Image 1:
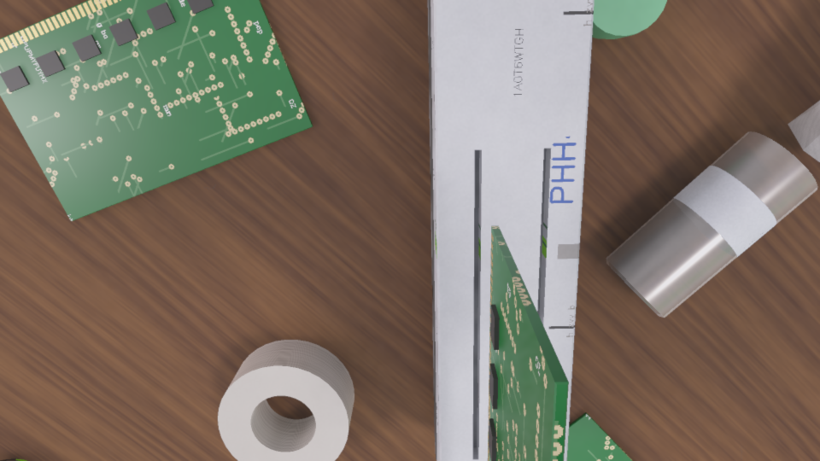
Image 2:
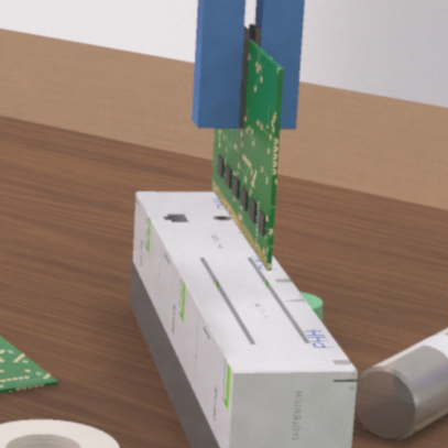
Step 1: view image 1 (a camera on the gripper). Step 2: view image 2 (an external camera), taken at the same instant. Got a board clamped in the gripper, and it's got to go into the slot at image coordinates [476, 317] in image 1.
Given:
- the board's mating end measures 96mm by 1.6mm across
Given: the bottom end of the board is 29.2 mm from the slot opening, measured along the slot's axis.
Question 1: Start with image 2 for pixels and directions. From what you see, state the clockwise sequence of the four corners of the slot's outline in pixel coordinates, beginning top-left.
(200, 259), (205, 259), (254, 341), (249, 342)
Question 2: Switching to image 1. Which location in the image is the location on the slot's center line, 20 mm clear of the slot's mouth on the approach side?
(484, 350)
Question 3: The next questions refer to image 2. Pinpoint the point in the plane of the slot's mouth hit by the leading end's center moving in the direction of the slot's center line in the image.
(234, 308)
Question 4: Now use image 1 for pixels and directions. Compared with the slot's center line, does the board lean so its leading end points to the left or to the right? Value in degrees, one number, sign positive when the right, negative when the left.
0.6
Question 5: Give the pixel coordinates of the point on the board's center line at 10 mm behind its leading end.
(496, 439)
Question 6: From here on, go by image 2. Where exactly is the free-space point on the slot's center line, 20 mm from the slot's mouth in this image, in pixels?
(228, 242)
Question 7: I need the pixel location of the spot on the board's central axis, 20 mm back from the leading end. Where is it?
(242, 169)
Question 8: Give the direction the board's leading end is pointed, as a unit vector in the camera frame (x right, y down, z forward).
[-0.05, 0.96, 0.29]
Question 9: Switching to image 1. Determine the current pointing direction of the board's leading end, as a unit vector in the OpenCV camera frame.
[0.02, -0.29, 0.96]
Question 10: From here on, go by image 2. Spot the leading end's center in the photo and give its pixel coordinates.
(239, 226)
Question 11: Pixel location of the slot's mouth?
(225, 297)
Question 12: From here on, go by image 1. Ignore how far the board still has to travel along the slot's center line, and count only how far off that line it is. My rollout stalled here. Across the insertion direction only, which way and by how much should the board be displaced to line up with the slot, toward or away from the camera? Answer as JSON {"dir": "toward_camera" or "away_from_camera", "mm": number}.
{"dir": "toward_camera", "mm": 12}
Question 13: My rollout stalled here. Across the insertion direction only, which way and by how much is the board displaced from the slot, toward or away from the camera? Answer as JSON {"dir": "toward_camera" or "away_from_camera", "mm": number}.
{"dir": "away_from_camera", "mm": 12}
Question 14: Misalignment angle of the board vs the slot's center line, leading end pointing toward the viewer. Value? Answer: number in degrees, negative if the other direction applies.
0.6
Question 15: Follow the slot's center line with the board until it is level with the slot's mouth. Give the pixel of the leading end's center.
(479, 355)
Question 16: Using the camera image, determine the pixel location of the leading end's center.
(491, 413)
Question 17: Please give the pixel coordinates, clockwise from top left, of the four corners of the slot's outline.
(474, 158), (481, 157), (478, 453), (472, 453)
